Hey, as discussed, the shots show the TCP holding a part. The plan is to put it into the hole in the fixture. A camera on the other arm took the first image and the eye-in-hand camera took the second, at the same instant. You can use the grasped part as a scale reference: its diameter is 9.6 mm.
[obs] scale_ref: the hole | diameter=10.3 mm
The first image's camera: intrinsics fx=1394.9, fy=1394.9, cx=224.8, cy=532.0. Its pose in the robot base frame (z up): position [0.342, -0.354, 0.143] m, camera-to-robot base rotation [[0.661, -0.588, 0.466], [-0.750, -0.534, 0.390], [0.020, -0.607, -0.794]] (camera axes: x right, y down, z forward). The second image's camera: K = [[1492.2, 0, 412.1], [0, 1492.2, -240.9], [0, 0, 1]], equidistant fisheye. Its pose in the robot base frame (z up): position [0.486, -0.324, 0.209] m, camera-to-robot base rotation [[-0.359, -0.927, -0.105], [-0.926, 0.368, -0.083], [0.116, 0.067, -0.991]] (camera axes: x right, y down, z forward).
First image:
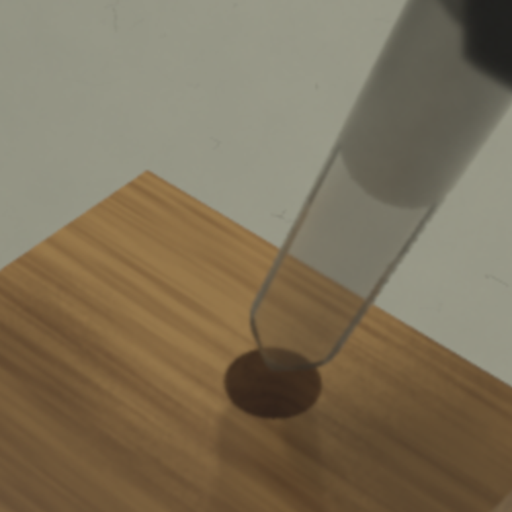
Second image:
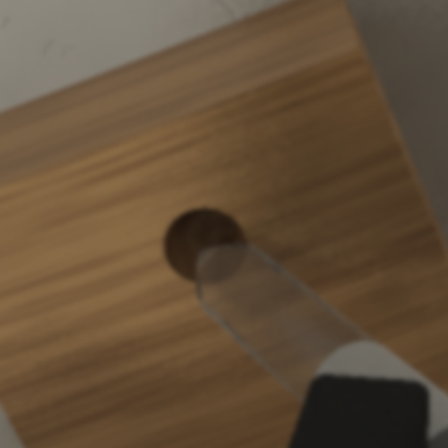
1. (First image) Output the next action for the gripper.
Swing the part's back end 13 degrees left and 19 degrees away from the camera, pivoting on its leading end. Then slide it straight in.
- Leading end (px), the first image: (276,360)
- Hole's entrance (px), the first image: (272,382)
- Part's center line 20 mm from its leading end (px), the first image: (331,267)
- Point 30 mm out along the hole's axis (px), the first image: (289,143)
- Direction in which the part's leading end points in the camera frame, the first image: [-0.21, 0.29, 0.93]
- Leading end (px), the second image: (207,257)
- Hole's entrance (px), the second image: (205,246)
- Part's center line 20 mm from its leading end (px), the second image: (275,318)
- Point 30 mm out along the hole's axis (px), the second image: (201,355)
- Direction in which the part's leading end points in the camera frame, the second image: [-0.49, -0.04, 0.87]
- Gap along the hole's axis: 0.004 m
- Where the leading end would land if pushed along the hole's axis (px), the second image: (207,246)
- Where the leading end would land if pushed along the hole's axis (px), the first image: (274,384)
